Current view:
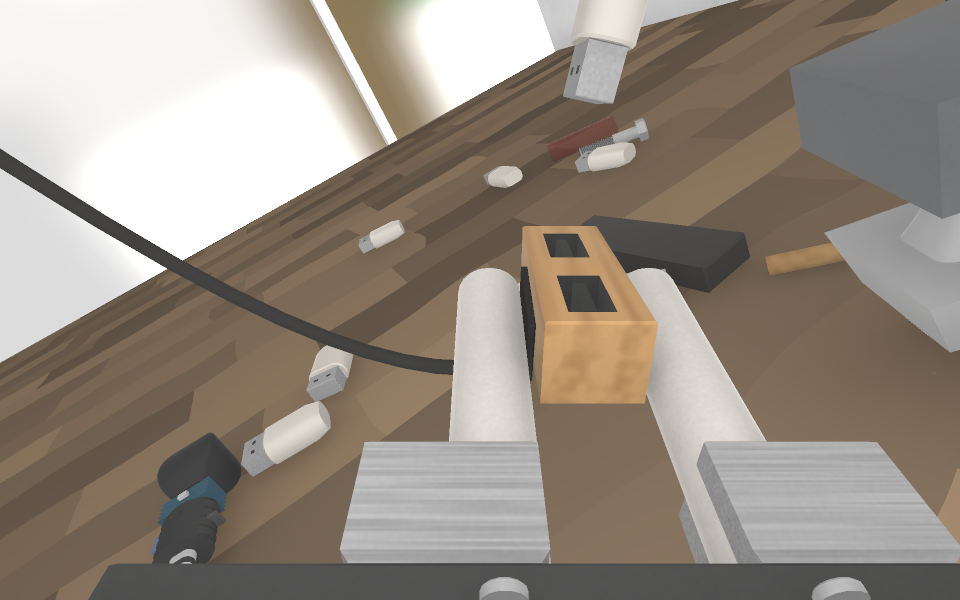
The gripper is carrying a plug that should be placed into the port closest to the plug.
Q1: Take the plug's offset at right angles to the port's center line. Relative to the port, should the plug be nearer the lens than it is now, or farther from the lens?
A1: Nearer
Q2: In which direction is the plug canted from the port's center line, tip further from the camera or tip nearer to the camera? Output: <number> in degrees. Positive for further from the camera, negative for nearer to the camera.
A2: -8
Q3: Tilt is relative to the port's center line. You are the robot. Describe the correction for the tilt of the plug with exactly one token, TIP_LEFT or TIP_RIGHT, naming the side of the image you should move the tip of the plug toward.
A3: TIP_RIGHT
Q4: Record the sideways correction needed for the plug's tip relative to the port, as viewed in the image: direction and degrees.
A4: Right, 10°
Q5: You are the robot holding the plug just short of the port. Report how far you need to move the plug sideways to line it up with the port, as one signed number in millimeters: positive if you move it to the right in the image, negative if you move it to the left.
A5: -2.1 mm
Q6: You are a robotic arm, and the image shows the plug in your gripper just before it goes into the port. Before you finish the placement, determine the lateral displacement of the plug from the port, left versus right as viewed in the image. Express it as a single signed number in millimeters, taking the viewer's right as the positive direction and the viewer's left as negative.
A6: +2.1 mm
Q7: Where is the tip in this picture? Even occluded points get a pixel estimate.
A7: [586, 100]
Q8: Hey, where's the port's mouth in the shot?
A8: [565, 244]
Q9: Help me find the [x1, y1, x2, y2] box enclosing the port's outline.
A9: [542, 233, 590, 257]
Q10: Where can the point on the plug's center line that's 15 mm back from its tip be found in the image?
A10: [606, 21]
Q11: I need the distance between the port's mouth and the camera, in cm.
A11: 11.8 cm
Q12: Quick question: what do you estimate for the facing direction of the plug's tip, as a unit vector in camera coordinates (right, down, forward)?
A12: [-0.20, 0.92, 0.34]
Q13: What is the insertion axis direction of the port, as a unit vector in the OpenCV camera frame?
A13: [0.00, 0.90, 0.44]
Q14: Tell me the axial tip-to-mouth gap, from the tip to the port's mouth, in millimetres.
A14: 29.2 mm
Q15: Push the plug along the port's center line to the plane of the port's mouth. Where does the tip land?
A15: [575, 233]
